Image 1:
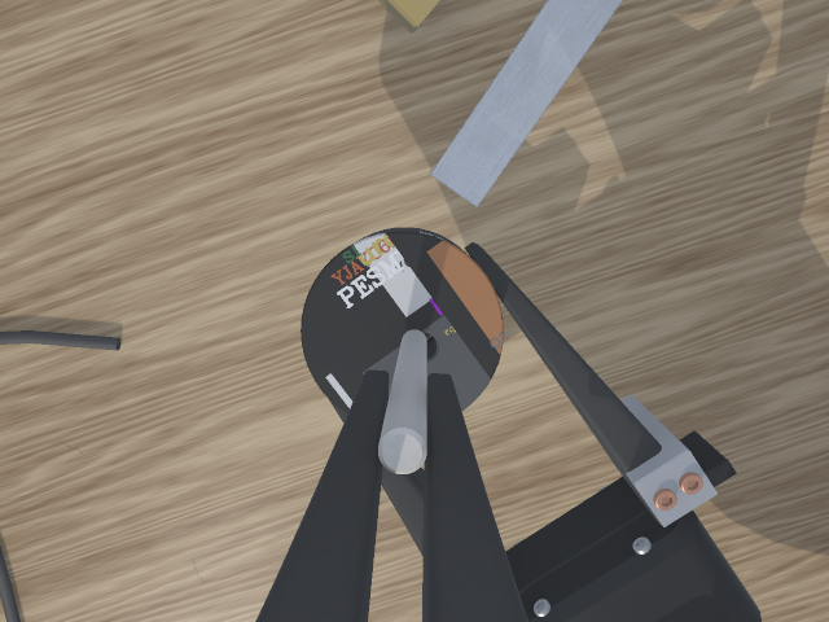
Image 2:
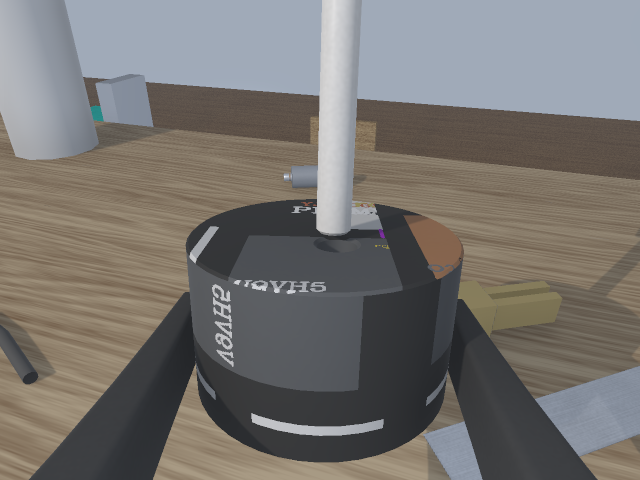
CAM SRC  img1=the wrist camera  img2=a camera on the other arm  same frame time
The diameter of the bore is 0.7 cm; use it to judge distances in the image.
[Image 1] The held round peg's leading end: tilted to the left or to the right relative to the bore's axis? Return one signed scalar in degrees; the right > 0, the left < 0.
1
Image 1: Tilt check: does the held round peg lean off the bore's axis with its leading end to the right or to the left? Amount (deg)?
Right, 1°
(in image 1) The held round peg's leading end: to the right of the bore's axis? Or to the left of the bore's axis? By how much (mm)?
Left, 1.9 mm
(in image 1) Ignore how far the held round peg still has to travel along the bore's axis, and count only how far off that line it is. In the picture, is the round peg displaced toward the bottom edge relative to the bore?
No
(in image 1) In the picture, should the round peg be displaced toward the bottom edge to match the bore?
Yes
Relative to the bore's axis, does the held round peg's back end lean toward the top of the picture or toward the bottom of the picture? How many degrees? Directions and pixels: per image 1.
Up, 2°
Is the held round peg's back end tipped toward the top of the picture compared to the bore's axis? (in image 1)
Yes
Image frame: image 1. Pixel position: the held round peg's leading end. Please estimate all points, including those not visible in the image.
(414, 341)
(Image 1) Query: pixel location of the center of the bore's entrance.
(422, 346)
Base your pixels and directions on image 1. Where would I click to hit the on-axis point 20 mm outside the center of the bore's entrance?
(423, 369)
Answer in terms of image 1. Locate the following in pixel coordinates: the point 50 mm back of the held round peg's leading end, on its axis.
(407, 404)
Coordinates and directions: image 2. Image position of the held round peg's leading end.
(333, 231)
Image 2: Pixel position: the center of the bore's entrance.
(337, 243)
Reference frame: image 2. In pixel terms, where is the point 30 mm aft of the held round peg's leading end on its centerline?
(340, 45)
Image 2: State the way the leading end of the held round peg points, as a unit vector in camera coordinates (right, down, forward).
[-0.03, 0.95, 0.31]
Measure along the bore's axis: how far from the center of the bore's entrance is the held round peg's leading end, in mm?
1.4 mm
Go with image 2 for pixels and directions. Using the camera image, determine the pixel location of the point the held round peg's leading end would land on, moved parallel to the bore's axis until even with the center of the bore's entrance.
(333, 238)
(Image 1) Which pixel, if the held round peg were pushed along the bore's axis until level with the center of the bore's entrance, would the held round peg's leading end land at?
(414, 340)
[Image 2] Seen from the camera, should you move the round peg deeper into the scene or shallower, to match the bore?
Shallower
